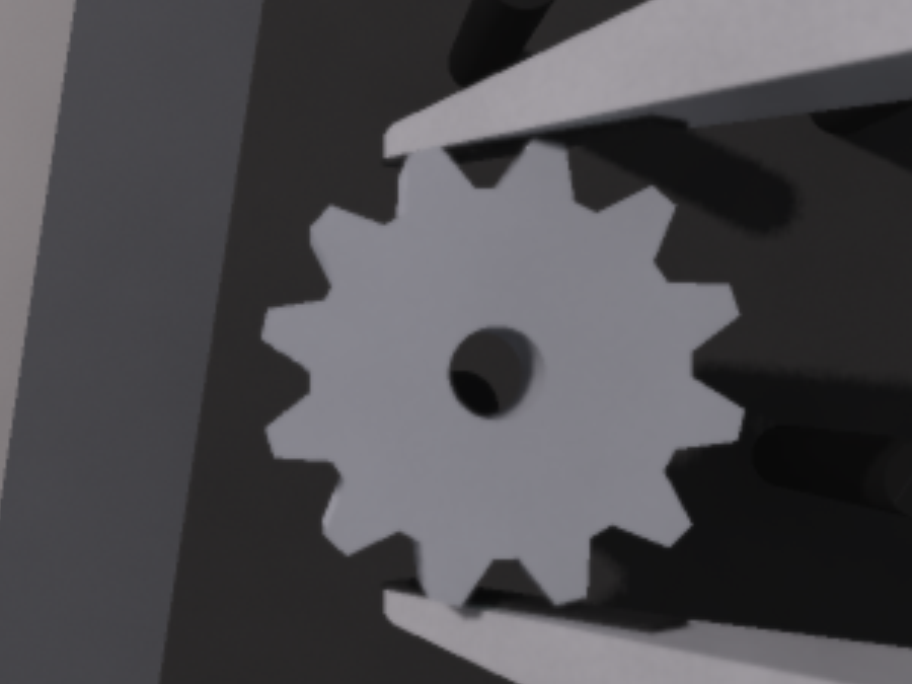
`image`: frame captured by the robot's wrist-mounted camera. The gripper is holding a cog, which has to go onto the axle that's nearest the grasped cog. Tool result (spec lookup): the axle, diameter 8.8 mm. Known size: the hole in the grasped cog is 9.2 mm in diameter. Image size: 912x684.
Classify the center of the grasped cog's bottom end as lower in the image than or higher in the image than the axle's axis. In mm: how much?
higher, 3.9 mm
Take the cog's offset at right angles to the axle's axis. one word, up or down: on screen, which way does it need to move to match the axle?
down
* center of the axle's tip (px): (458, 408)
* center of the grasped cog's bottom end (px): (478, 374)
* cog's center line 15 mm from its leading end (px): (496, 373)
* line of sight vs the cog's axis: 6°
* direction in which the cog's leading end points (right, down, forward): [0.15, 0.01, 0.99]
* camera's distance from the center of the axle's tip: 16.7 cm
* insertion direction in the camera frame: [0.15, 0.00, 0.99]
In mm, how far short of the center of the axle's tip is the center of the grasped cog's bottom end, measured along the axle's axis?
Unclear from nearly end-on: probably 0 to 14 mm. A look from the side would settle it.
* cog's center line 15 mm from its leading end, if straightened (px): (496, 373)
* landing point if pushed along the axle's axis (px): (470, 374)
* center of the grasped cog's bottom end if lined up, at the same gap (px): (465, 410)
